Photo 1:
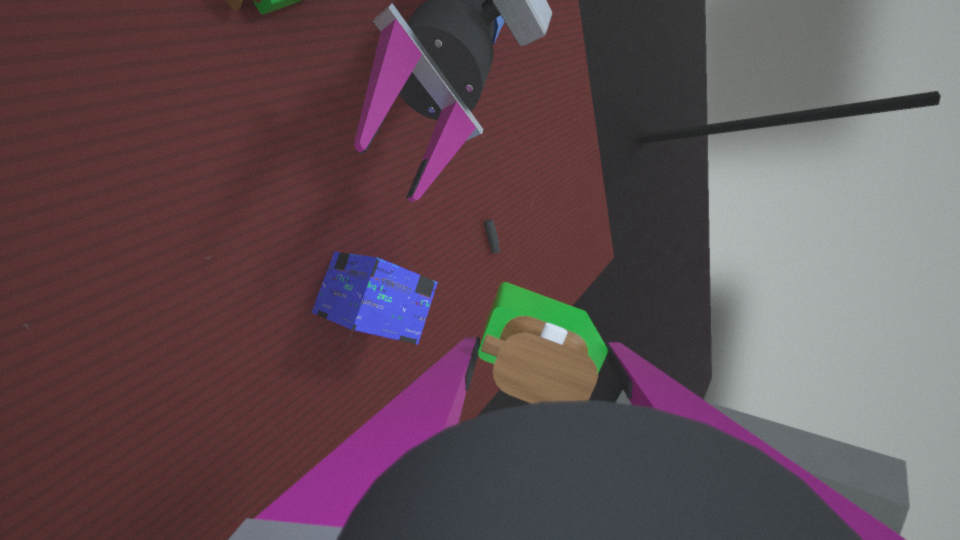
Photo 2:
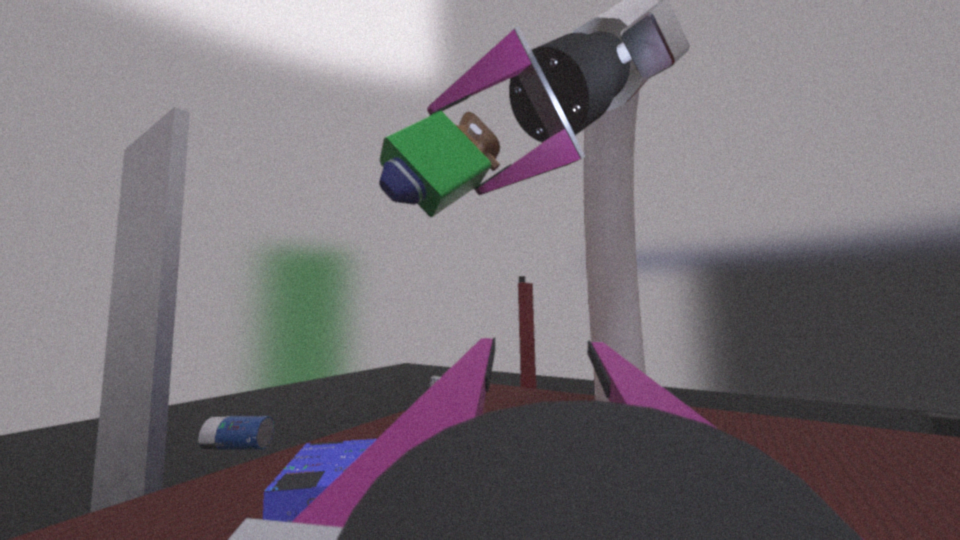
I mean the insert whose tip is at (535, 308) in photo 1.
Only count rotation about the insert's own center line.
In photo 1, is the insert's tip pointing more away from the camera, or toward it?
Away
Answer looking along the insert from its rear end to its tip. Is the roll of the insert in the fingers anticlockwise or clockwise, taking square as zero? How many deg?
Clockwise, 20 degrees
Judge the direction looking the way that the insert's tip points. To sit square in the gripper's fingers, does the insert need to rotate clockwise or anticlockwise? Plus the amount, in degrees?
Anticlockwise, 20 degrees
